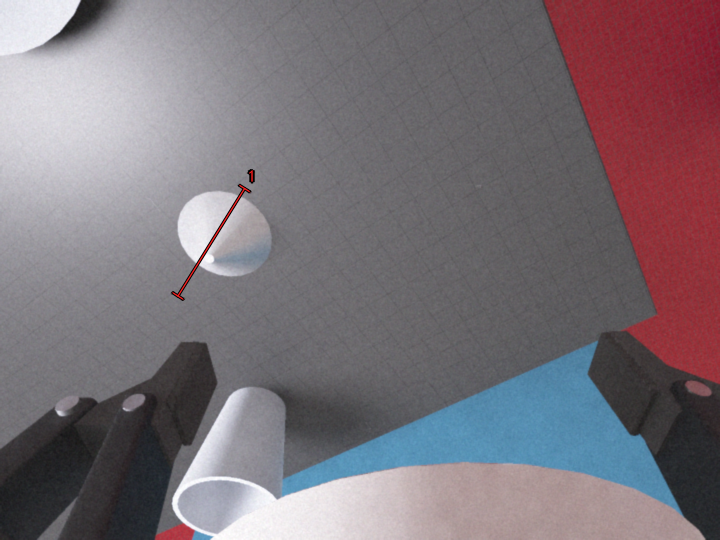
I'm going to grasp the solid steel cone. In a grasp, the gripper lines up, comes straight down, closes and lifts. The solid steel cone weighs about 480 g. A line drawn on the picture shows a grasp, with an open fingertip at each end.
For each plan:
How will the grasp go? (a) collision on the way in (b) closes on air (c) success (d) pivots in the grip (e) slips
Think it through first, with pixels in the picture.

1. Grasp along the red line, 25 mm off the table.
Open fingertips: (177, 296) and (244, 188)
Way in: clear.
The fingers overlap it by 14 mm from their tips.
They meet a corner or a slope.
That's too steep for friction to hold.
Answer: e
